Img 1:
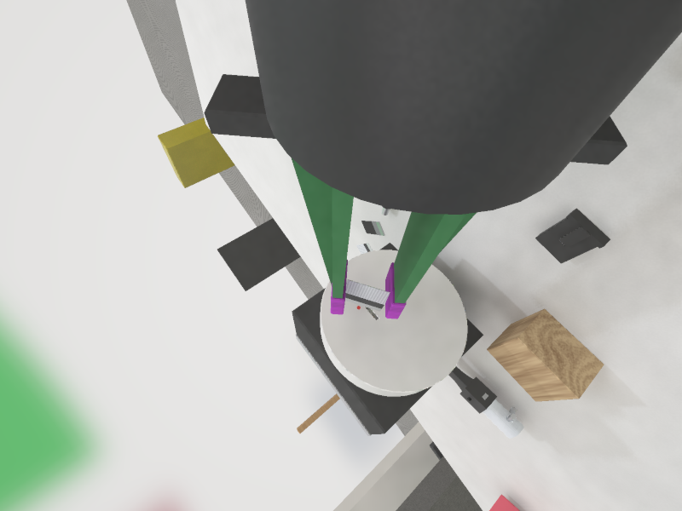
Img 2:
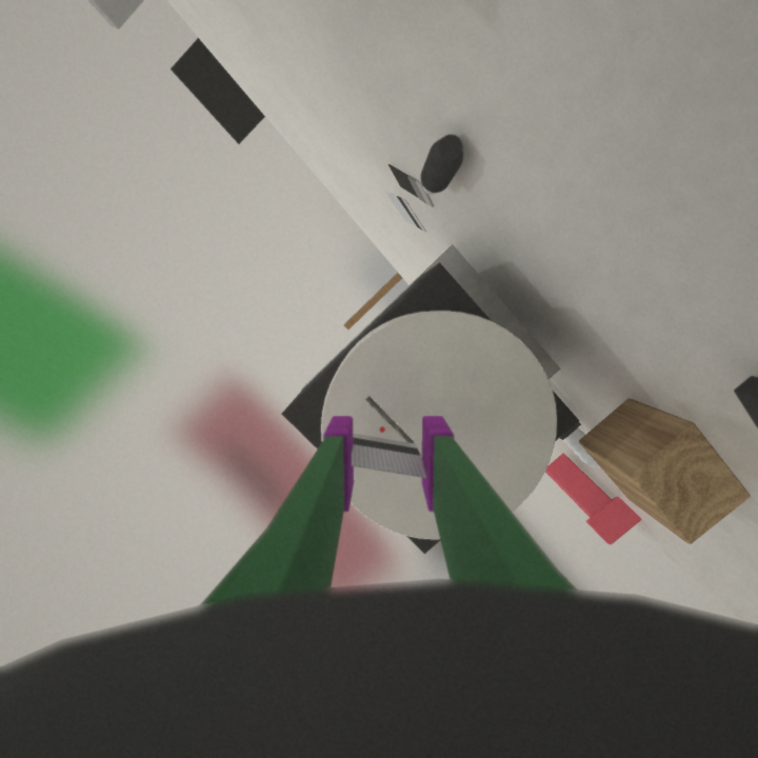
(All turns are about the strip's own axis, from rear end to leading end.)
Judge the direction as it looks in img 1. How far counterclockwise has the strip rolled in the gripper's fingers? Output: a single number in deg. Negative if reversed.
-12
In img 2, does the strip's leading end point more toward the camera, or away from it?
away
